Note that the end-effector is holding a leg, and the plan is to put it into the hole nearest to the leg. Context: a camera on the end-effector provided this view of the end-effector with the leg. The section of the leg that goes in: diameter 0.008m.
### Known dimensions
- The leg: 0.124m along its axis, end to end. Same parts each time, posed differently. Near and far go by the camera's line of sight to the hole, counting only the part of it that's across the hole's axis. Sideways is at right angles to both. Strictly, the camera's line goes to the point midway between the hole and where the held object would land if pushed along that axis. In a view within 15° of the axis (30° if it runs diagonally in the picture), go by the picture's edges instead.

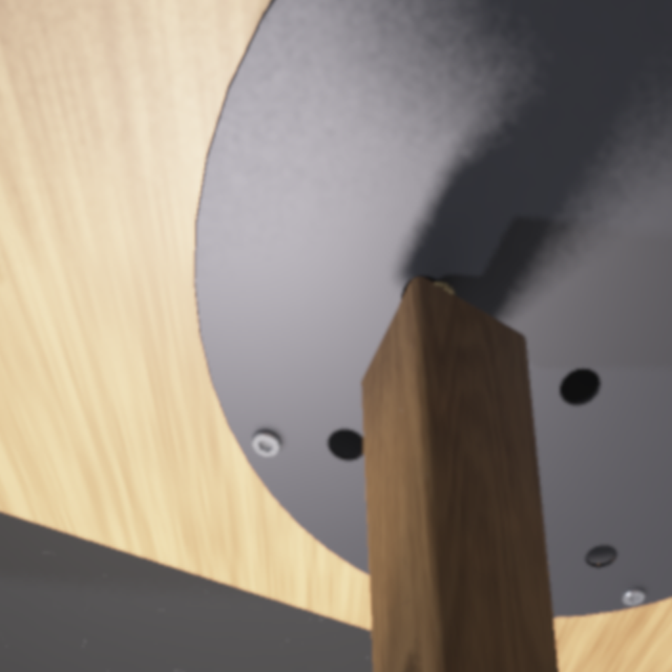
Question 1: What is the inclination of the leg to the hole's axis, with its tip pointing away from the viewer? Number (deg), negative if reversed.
1

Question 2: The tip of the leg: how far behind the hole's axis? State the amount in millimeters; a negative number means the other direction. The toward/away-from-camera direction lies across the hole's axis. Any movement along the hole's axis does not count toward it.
-1
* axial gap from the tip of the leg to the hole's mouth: 3 mm

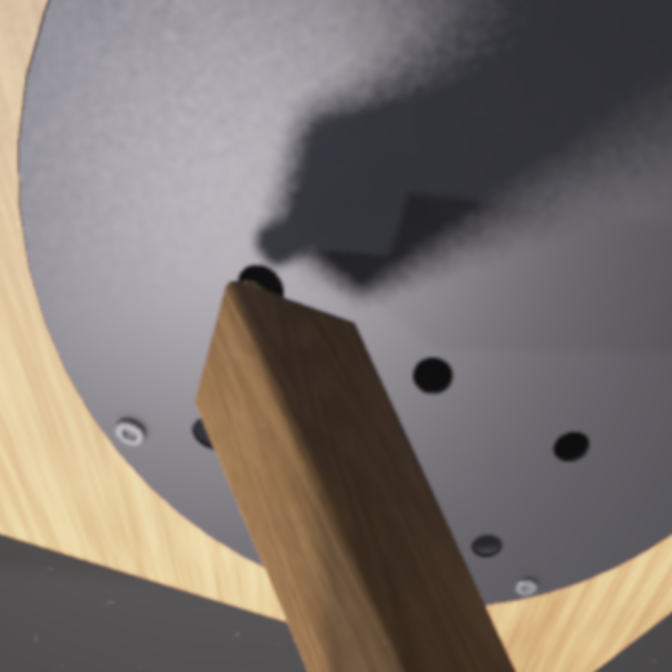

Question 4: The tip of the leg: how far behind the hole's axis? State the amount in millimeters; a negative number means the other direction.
-4
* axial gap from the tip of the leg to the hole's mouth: 14 mm
